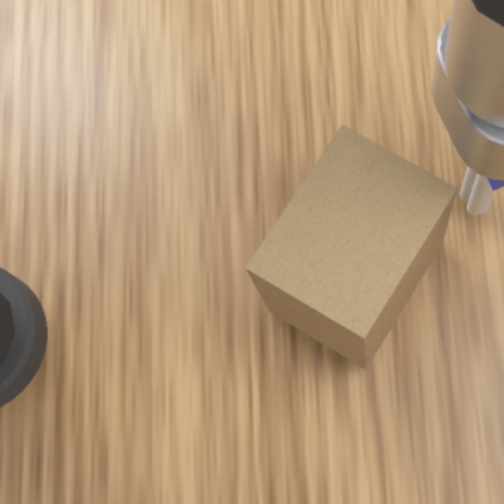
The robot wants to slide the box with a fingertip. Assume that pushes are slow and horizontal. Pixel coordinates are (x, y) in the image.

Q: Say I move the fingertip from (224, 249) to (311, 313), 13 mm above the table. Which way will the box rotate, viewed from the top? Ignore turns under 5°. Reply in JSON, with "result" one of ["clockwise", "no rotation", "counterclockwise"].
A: {"result": "counterclockwise"}

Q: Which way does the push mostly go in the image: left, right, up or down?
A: right
